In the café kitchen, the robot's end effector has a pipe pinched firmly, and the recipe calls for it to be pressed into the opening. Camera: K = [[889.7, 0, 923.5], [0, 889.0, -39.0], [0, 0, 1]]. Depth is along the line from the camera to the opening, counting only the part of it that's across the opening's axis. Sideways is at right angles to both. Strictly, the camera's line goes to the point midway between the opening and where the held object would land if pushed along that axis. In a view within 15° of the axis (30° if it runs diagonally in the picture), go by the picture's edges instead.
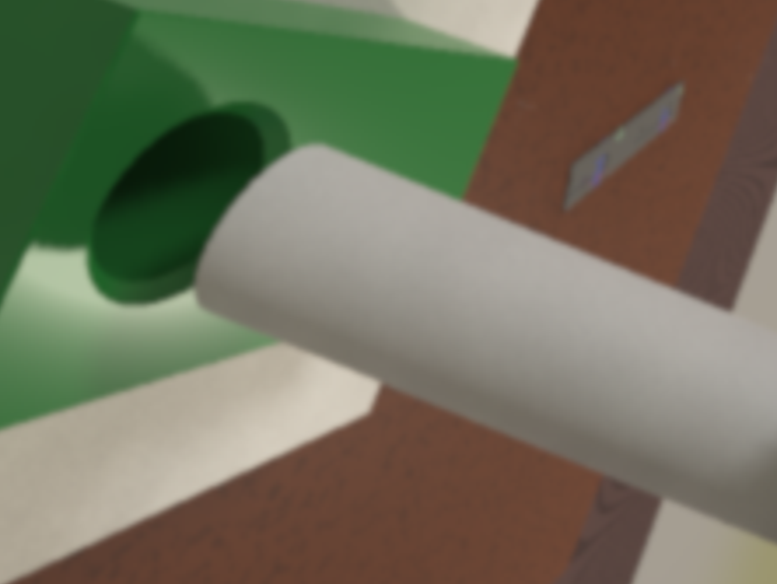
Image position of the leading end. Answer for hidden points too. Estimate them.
(271, 225)

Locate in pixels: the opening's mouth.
(200, 200)

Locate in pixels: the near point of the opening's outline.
(137, 176)

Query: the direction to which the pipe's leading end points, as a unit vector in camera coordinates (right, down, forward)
[-0.92, -0.39, -0.02]

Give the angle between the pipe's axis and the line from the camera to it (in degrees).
65 degrees

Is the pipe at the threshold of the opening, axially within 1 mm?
No

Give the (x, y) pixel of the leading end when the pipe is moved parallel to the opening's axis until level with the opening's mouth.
(192, 194)

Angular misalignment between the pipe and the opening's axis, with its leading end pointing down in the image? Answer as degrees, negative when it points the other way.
0

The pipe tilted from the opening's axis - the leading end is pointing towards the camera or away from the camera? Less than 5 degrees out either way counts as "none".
Towards

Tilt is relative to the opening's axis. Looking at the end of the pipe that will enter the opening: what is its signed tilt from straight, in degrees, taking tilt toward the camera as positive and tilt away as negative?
9°

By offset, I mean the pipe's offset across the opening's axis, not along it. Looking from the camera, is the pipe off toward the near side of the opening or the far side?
Near side
